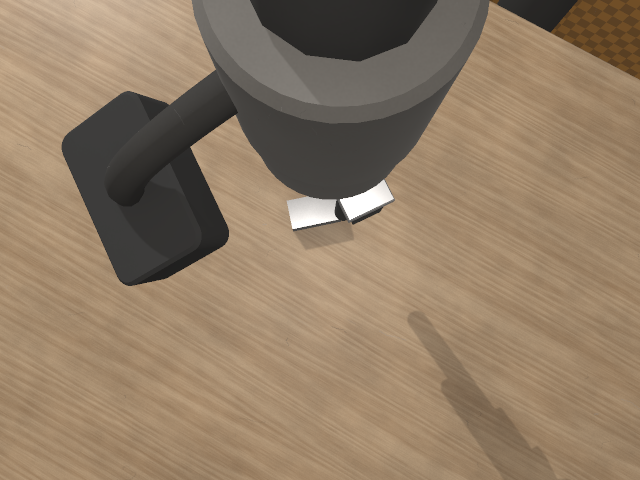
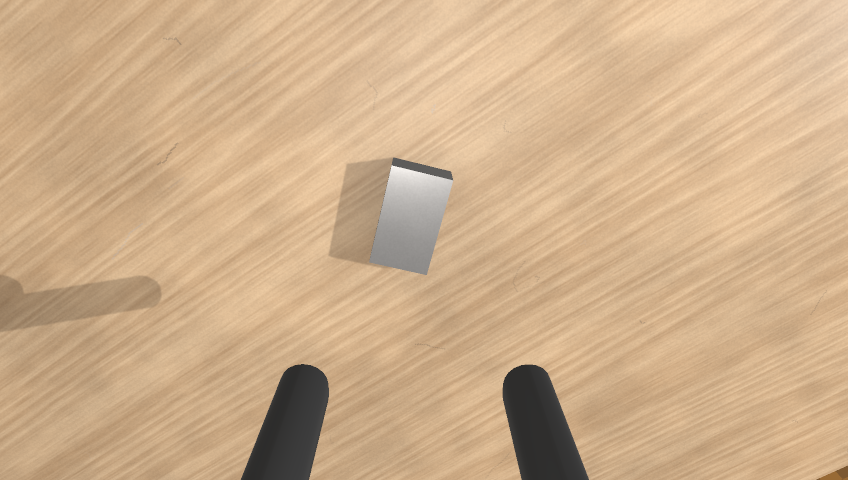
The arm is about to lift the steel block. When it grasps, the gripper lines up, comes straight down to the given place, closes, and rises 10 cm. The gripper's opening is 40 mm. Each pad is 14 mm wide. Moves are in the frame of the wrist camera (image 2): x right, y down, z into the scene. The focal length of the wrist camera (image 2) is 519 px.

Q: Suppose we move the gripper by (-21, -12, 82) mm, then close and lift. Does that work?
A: No

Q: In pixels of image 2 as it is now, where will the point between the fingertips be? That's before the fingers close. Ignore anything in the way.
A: (365, 294)

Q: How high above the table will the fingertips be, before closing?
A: 13 mm

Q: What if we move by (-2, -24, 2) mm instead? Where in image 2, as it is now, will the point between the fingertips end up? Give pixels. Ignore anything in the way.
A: (408, 279)
